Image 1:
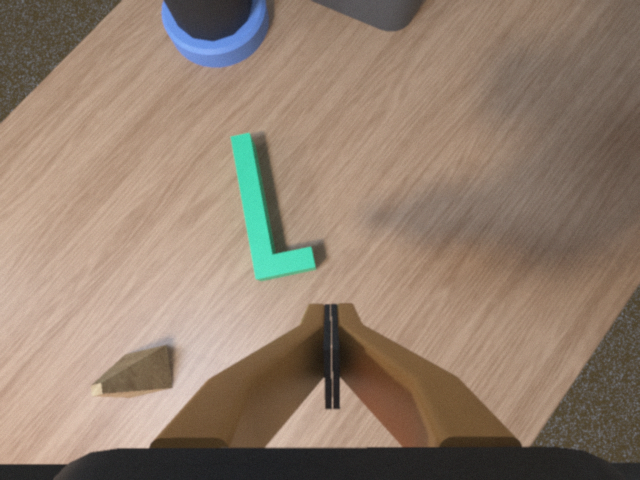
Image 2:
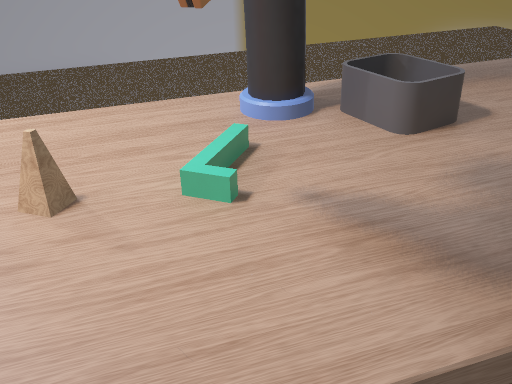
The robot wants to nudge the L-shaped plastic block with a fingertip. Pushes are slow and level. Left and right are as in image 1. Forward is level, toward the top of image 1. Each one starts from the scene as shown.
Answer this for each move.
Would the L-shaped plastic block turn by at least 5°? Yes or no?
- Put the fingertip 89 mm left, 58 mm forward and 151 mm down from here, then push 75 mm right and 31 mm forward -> Yes
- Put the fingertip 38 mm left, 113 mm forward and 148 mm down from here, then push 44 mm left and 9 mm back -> Yes
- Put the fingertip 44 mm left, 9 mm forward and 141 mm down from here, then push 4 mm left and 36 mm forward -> No
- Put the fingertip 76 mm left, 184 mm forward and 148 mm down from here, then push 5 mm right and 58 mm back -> No
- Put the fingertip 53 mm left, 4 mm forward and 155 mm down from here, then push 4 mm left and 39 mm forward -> No
